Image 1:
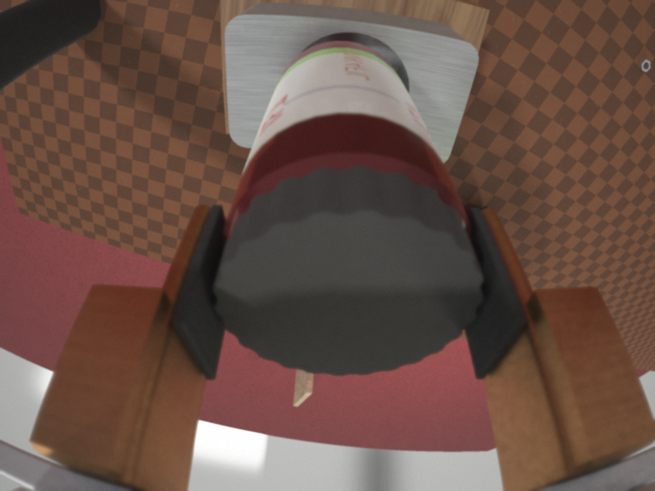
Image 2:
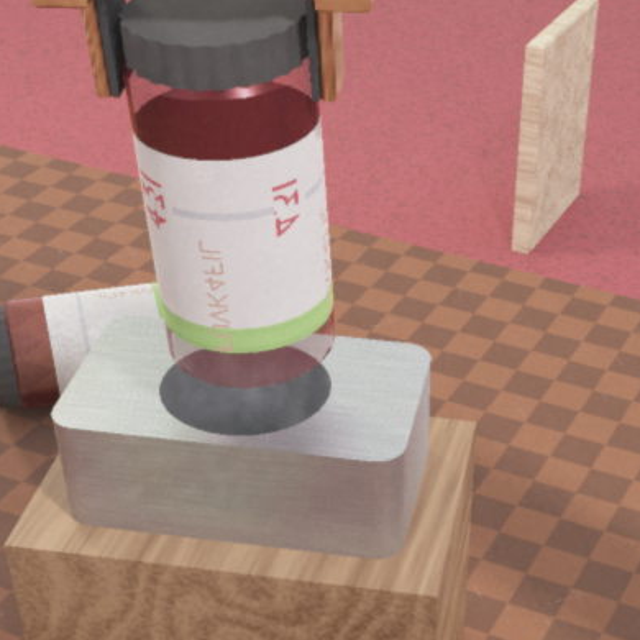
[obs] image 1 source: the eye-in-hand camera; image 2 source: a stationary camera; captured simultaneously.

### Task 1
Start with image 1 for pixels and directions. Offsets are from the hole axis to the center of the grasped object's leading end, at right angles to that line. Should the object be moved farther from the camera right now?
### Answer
Yes
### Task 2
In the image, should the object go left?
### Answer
No
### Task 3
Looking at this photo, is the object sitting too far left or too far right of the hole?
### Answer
It's sitting too far left.
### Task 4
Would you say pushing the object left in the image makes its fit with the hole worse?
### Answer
Yes
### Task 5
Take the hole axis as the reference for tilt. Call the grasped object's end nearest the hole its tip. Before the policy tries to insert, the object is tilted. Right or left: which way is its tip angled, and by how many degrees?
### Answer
Left, 2 degrees
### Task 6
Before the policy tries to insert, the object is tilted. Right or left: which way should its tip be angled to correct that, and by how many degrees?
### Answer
Right, 2 degrees
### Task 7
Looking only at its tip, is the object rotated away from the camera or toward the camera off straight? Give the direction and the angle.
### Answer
Away from the camera, 2°
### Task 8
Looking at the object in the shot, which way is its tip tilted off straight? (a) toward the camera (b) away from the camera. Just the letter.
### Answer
b
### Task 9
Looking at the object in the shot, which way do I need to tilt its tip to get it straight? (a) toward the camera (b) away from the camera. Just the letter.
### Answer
a
